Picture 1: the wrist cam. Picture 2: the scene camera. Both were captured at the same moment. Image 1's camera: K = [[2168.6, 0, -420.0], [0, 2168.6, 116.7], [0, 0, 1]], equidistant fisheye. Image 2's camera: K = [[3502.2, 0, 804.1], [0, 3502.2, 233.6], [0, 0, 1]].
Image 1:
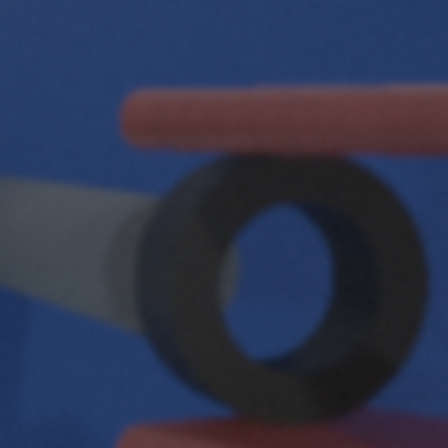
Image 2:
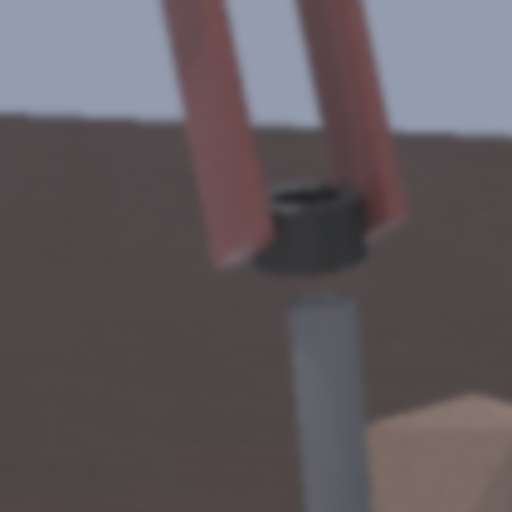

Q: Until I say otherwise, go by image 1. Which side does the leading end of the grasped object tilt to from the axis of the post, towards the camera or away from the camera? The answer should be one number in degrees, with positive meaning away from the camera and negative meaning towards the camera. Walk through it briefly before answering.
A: Leading end at (257,279)
10 mm back along its center line: (307,289)
If it were straight, that would be at (314,291)
The difference has a component of 7.9 px towards the camera
At about 16.4 px/mm, that's 7.9 / 16.4 = 0.5 mm
Its rear end leans asin(0.5 / 10) = 3° that way, so its leading end points away from the camera
So: 3
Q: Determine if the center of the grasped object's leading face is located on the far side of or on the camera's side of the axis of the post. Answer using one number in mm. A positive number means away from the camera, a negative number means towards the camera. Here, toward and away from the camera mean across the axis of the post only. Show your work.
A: Image 1: leading end at (257,279), post at (171,270)
Image 2: leading end at (310,261), post at (321,300)
Let g be the gap along the axis, d the offset away from image 1's camera, and s the offset downward in image 1
s ≈ -0.7 mm
In image 1 it looks 5.2 mm out along the axis: 0.3 g + 0.96 d + 0.01 s = 5.2
In image 2 it looks 5.4 mm out along the axis: 0.98 g + 0.21 d + 0.03 s = 5.4
Solving: g = 4.7 mm, d = 4.0 mm
So: 4.0
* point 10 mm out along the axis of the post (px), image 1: (221,282)
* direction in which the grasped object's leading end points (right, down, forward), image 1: [0.03, 0.02, 1.00]
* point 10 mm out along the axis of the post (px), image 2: (316,227)
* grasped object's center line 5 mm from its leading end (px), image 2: (307,225)
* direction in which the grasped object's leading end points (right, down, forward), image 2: [0.04, 0.97, 0.25]
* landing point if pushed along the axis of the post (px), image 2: (312,295)
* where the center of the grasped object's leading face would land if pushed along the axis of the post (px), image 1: (233,273)
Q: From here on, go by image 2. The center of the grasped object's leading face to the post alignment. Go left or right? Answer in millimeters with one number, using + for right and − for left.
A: 1.1
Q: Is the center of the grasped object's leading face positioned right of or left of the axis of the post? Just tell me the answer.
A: left
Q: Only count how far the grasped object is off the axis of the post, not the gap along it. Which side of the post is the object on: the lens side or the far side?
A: the far side
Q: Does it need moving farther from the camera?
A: No.
